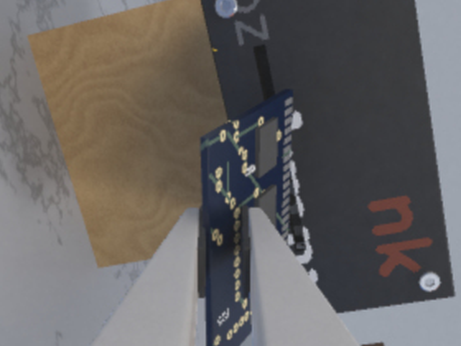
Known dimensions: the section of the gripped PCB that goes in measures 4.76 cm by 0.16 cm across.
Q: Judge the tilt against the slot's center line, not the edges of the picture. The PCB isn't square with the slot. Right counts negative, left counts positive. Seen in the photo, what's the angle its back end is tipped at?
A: 19°
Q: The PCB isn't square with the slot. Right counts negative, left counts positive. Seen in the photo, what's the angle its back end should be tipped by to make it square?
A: -19°
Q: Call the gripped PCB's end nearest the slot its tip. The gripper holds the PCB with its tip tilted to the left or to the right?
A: The tip is tilted to the right.
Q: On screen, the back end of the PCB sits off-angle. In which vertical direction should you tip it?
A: Up
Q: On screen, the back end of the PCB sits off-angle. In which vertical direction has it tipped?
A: Down
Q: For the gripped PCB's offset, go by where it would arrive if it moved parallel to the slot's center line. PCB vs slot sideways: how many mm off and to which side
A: 2.2 mm, right
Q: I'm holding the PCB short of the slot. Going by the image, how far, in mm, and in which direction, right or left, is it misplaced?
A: 2.2 mm, right
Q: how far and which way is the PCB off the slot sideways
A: 2.2 mm right
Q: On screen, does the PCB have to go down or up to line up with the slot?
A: Up
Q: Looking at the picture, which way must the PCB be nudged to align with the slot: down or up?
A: Up
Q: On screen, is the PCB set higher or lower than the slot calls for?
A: lower
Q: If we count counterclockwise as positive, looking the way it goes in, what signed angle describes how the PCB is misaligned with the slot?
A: -14°
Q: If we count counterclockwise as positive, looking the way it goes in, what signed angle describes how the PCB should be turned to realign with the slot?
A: 14°
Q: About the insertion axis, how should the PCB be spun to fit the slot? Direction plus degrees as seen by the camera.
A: CCW 14°
